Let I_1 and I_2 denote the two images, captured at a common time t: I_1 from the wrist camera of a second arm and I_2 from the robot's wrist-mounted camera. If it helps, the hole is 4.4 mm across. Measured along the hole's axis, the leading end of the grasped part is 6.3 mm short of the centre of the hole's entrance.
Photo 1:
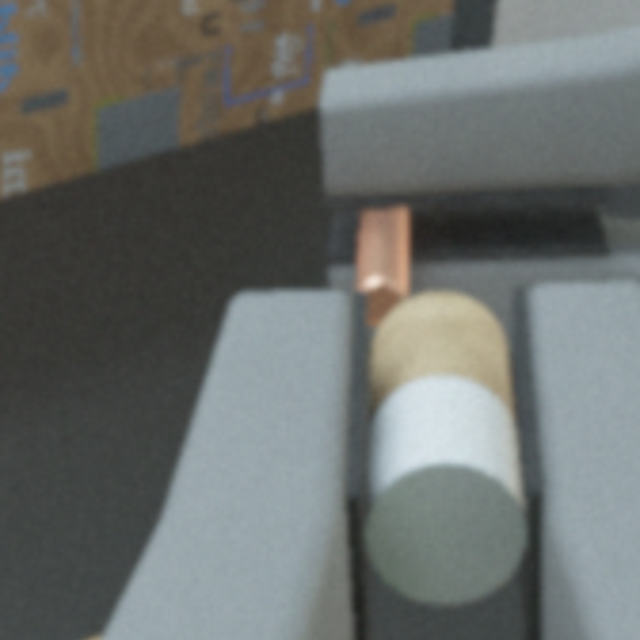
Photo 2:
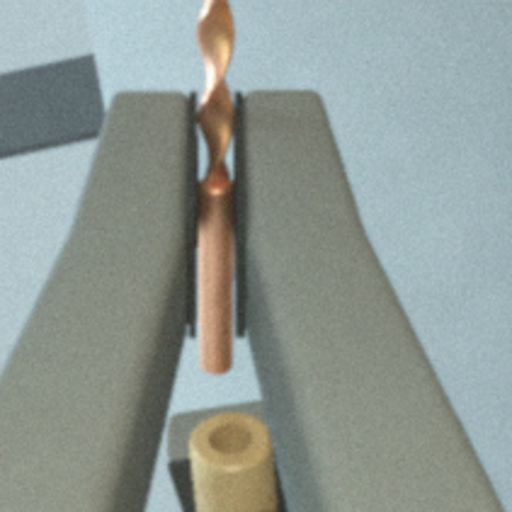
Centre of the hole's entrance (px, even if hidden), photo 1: (439, 353)
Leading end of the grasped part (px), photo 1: (380, 303)
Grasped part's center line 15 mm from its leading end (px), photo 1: (383, 240)
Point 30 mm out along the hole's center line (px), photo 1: (433, 197)
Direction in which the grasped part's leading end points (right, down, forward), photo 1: [-0.02, 0.40, -0.92]
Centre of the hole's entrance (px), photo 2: (230, 438)
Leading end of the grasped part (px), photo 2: (216, 366)
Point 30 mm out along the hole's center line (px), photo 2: (207, 188)
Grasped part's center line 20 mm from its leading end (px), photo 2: (216, 199)
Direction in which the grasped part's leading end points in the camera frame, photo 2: [0.03, 0.82, 0.56]
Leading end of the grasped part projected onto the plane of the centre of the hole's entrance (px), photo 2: (220, 413)
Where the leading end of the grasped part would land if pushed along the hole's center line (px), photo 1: (379, 341)
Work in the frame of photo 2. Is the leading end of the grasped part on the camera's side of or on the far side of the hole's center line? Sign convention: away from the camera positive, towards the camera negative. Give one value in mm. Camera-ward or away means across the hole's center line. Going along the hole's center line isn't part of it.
4
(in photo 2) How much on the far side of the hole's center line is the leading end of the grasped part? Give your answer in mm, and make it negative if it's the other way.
4
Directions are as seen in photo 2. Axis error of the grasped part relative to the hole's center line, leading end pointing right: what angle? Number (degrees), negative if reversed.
-4.0
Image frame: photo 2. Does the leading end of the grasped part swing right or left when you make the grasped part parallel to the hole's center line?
Right
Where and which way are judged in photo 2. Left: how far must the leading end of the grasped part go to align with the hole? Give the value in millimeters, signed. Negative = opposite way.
-1
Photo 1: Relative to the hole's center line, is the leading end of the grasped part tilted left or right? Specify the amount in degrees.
0.1 deg left
